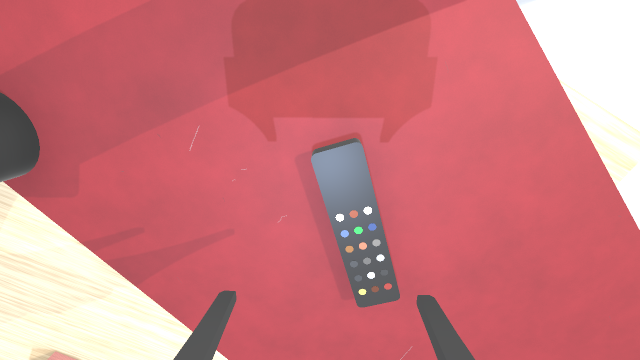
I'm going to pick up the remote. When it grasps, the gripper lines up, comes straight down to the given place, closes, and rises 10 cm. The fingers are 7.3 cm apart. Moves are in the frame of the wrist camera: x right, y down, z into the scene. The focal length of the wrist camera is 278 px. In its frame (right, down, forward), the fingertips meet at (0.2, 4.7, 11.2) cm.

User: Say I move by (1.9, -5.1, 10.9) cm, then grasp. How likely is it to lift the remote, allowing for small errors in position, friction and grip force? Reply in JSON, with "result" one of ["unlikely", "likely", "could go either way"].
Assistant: {"result": "could go either way"}

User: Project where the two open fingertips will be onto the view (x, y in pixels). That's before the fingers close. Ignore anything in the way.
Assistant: (301, 175) and (393, 176)

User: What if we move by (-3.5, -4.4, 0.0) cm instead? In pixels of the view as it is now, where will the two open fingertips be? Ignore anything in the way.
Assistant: (150, 186) and (330, 188)

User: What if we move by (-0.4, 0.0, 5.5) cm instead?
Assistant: (257, 257) and (378, 259)

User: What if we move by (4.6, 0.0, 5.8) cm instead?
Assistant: (339, 255) and (459, 257)

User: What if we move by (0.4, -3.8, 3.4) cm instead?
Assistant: (263, 196) and (402, 198)

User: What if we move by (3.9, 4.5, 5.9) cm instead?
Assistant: (327, 327) and (446, 330)
